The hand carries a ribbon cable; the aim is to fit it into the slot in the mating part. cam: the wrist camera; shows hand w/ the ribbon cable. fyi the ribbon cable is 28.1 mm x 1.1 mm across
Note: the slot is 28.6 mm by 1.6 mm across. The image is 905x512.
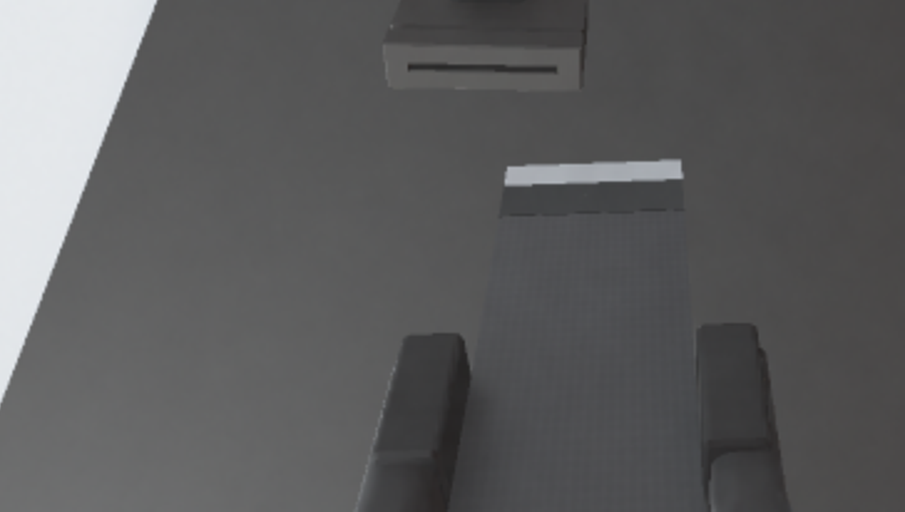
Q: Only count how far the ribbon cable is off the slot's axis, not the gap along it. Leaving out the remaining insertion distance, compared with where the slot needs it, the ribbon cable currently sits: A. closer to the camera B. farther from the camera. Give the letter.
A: A
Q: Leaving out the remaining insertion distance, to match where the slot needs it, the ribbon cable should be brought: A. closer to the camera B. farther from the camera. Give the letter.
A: B
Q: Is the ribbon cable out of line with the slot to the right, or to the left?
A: right
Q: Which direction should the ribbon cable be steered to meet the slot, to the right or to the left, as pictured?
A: It should be steered to the left.
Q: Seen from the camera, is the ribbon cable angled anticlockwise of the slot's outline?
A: Yes
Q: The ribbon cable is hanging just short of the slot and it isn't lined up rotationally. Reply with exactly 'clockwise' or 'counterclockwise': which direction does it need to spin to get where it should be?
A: clockwise
